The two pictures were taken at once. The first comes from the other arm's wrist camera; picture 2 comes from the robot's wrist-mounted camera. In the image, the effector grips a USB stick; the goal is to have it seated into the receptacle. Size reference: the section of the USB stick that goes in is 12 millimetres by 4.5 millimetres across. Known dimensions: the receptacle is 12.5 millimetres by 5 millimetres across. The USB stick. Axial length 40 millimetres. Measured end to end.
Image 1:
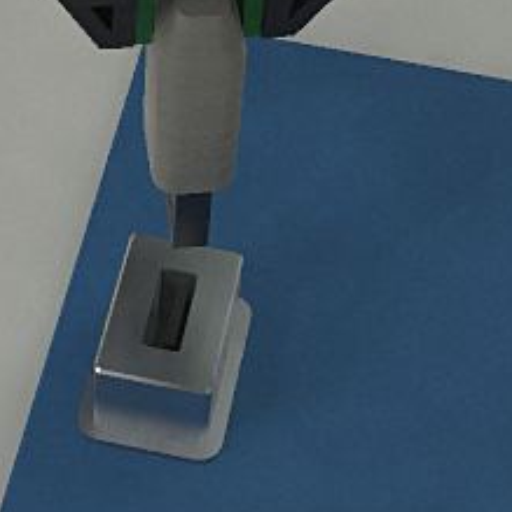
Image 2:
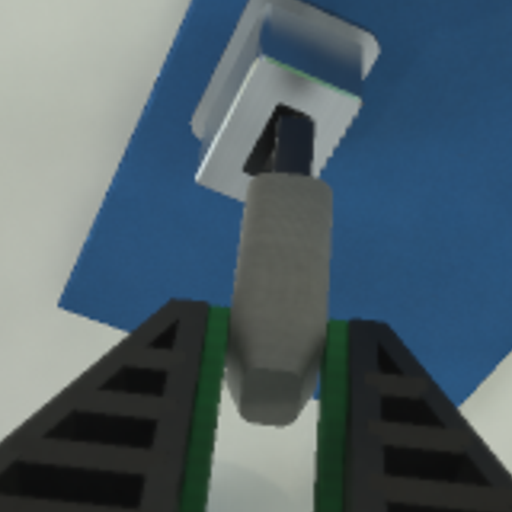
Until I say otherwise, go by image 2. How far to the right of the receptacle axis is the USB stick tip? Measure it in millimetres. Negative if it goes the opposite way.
+2.3
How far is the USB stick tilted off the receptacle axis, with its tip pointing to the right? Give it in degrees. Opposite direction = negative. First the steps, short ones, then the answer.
Tip at [292, 157]
30 mm back along its center line: [276, 329]
If it were straight, that would be at [276, 329]
The difference has a component of 0.0 px to the left
At about 9.4 px/mm, that's 0.0 / 9.4 = 0.0 mm
Its back end leans asin(0.0 / 30) = 0° that way
So: 0
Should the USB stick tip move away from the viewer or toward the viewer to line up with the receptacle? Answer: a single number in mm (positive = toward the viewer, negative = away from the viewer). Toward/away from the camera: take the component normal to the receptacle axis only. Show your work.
Image 2: tip at [292, 157], receptacle at [275, 144]
Image 1: tip at [183, 210], receptacle at [170, 309]
Let g be the gap along the axis, d the offset away from image 2's camera, and s the offset to the right in image 2
s ≈ 2.3 mm
In image 2 it looks 1.3 mm out along the axis: 0.59 g + 0.81 d - 0.01 s = 1.3
In image 1 it looks 12.5 mm out along the axis: 0.57 g - 0.8 d + 0.17 s = 12.5
Solving: g = 11.6 mm, d = -6.8 mm
So: -6.8
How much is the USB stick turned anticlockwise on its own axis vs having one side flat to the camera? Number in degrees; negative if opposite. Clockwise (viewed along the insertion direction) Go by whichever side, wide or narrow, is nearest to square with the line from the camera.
-2
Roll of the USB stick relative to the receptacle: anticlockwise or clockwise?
anticlockwise
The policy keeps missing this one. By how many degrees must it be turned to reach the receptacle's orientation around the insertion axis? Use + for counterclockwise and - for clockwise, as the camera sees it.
-19°
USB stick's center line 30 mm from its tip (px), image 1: [195, 49]
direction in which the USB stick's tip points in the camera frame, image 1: [-0.02, 0.64, 0.77]
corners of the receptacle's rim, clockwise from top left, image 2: [278, 101], [312, 116], [273, 184], [240, 171]
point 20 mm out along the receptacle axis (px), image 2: [265, 242]
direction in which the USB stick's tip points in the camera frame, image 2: [0.07, -0.76, 0.65]
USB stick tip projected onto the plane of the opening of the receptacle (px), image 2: [296, 103]
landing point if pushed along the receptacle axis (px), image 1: [179, 265]
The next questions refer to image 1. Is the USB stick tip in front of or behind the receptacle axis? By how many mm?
behind, 7.1 mm
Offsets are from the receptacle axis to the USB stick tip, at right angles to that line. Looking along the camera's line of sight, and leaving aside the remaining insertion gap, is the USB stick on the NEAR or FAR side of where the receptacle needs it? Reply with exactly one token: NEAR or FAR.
FAR
